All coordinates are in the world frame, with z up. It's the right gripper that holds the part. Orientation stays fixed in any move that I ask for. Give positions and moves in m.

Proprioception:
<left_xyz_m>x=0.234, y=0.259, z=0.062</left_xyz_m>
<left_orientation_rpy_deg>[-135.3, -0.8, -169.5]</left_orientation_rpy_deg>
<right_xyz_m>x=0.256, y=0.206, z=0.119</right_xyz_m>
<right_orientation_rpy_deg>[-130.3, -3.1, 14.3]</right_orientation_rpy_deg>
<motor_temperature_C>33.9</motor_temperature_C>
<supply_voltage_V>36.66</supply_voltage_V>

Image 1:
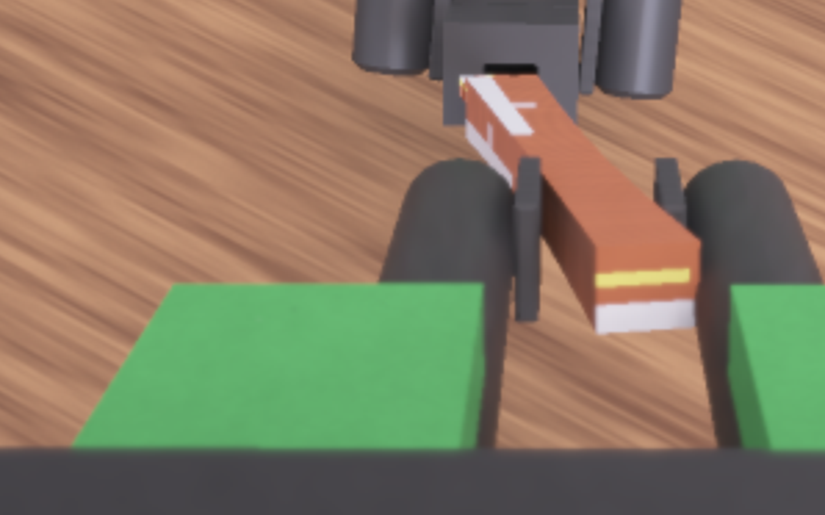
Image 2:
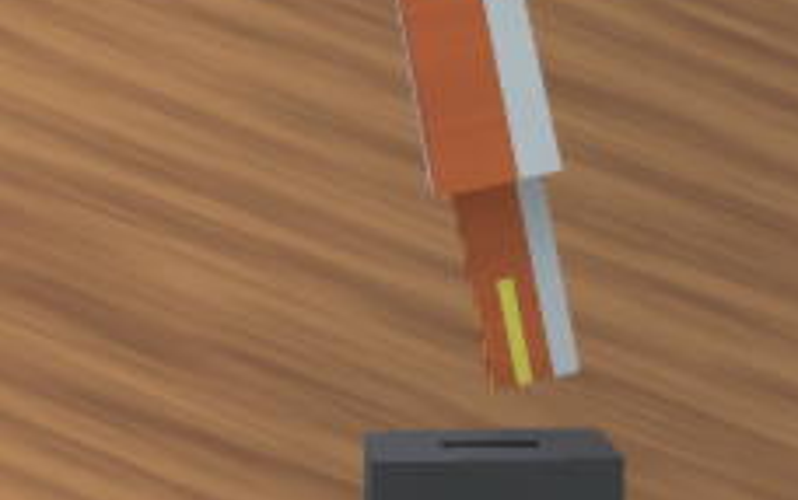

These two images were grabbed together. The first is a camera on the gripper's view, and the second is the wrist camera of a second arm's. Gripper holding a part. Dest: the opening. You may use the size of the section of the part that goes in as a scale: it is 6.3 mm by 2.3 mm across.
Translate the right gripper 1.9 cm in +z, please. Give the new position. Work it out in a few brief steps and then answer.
Now at x=0.256, y=0.206, z=0.119
Move by x=0.000, y=0.000, z=0.019
x: 0.256 + 0.000 = 0.256
y: 0.206 + 0.000 = 0.206
z: 0.119 + 0.019 = 0.138
Answer: x=0.256, y=0.206, z=0.138
